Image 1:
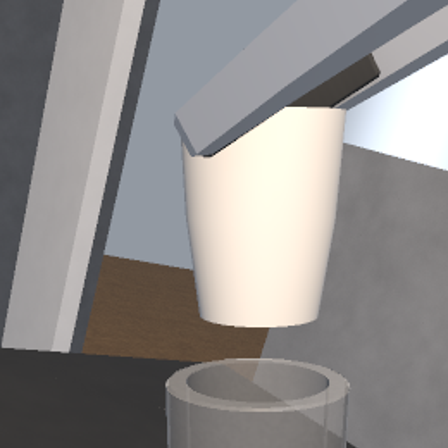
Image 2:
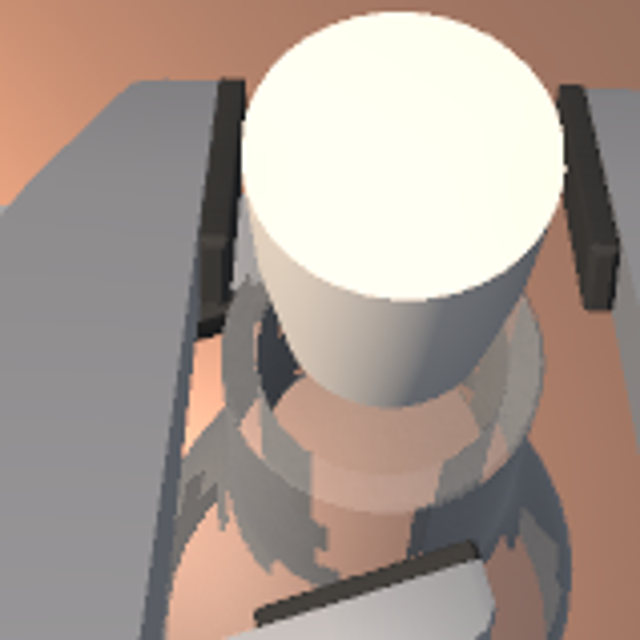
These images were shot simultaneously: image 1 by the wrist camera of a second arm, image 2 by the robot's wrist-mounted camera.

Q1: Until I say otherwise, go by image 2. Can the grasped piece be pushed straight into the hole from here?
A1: Yes. It's lined up and straight, so push it straight in.
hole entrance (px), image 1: (257,380)
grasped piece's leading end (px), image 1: (258,314)
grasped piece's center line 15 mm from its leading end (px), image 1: (260,196)
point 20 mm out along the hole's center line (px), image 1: (260,230)
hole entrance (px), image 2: (383,352)
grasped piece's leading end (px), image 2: (387,306)
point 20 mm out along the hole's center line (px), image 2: (393,244)
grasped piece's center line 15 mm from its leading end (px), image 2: (396,218)
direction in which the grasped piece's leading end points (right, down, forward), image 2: [-0.01, 0.49, 0.87]
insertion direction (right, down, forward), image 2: [-0.01, 0.49, 0.87]
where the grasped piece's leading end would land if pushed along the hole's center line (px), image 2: (383,352)
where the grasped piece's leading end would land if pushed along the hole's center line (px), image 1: (257,380)
